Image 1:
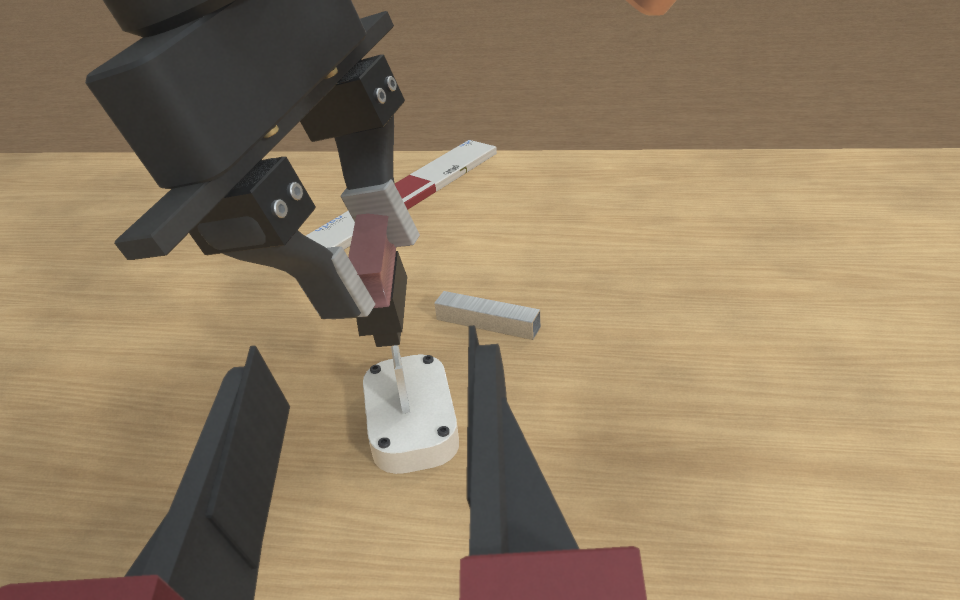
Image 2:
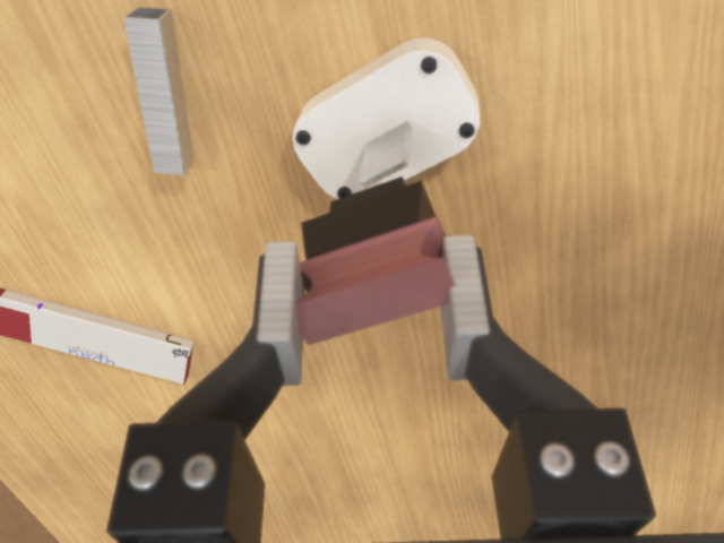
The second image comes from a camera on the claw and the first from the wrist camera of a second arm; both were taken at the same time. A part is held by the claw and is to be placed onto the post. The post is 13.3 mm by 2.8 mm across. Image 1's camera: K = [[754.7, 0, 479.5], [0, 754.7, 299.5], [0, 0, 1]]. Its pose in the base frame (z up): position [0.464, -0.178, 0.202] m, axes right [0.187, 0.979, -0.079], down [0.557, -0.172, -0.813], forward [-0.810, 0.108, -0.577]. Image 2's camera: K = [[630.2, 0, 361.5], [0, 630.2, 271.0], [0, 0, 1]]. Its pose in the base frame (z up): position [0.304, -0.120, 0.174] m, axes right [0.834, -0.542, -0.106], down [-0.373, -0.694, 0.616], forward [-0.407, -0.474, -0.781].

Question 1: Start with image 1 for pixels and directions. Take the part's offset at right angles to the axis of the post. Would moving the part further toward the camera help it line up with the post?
Yes
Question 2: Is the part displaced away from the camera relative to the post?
Yes
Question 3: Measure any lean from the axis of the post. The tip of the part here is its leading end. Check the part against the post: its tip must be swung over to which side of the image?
Left
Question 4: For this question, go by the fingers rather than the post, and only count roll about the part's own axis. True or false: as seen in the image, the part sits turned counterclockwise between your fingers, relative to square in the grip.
True
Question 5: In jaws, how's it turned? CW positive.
-21°
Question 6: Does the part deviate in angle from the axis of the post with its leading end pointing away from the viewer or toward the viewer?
away
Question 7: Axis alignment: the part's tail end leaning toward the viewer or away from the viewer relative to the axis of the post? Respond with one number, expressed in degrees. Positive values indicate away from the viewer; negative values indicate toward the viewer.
-4
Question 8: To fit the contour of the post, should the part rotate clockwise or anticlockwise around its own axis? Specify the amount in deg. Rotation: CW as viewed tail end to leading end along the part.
anticlockwise, 10 degrees
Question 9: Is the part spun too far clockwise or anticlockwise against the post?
clockwise
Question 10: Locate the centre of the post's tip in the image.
(396, 355)
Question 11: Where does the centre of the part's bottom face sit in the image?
(390, 328)
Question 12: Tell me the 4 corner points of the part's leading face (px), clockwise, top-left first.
(380, 311), (403, 309), (400, 345), (376, 347)
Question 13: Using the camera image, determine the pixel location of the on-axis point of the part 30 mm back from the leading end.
(372, 260)
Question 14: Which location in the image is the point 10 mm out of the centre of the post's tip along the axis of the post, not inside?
(392, 333)
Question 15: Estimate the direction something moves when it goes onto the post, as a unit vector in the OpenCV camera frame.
[0.08, 0.81, 0.58]
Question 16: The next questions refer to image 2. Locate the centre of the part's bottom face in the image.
(372, 202)
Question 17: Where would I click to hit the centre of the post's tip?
(382, 174)
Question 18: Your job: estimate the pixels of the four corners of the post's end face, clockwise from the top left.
(361, 182), (401, 162), (404, 166), (364, 186)
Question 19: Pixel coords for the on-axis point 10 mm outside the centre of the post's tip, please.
(379, 195)
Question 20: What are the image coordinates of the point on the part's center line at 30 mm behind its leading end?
(371, 280)
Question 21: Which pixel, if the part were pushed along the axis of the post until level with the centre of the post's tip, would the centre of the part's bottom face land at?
(375, 179)
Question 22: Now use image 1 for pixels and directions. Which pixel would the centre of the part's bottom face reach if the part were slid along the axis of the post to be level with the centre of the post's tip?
(394, 351)
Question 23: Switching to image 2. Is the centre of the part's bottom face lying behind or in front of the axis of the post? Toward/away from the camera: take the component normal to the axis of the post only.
behind
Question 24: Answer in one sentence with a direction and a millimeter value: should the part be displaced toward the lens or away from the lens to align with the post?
It should be displaced 1.8 mm toward the lens.
